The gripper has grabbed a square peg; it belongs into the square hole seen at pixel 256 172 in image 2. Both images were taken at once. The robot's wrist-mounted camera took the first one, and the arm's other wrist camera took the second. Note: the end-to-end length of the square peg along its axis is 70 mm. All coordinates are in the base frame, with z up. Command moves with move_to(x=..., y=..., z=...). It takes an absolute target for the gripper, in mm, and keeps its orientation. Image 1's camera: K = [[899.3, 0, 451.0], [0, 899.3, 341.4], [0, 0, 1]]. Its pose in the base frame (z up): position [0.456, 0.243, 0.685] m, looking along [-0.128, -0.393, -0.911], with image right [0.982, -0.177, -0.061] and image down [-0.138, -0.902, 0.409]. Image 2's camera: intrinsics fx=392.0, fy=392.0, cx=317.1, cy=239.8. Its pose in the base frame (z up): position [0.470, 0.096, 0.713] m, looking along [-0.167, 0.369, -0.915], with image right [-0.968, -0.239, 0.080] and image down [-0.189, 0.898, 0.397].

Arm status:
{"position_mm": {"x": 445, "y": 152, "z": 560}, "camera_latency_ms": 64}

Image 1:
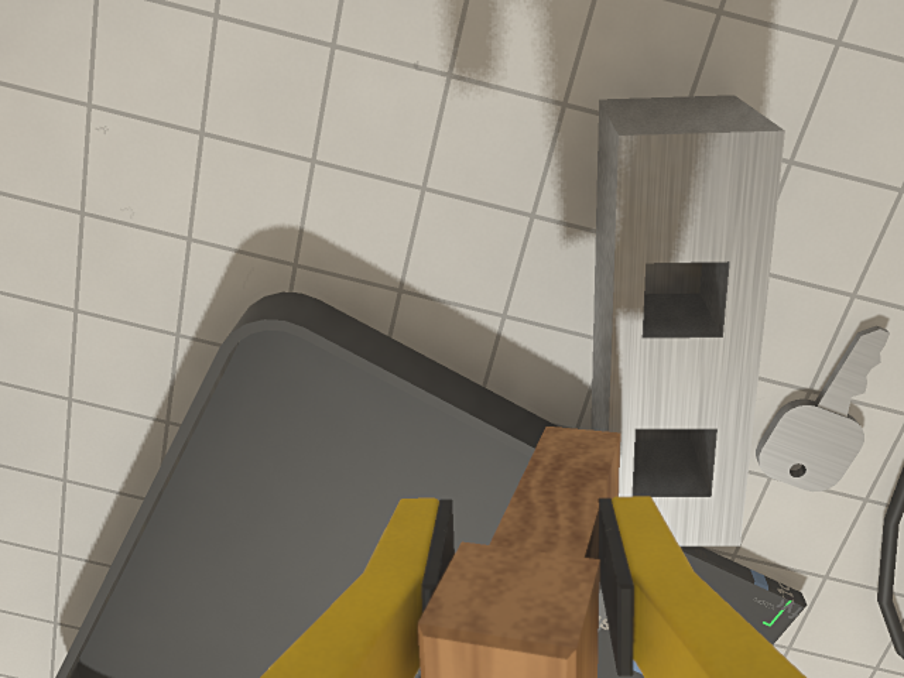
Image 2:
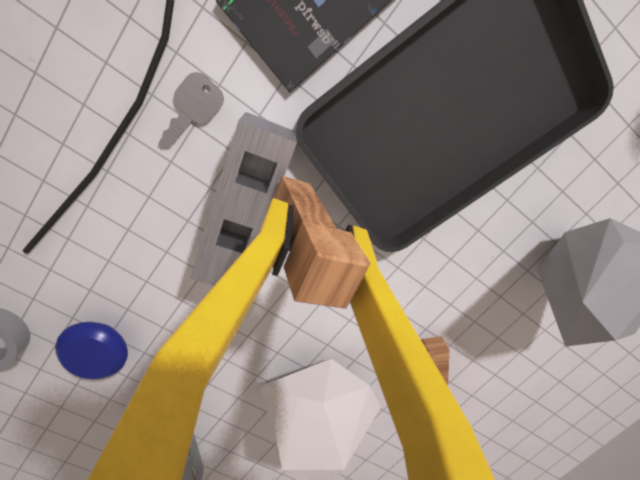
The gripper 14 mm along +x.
move_to(x=459, y=152, z=560)
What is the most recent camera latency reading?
64 ms
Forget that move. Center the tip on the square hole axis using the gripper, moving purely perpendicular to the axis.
move_to(x=463, y=147, z=560)
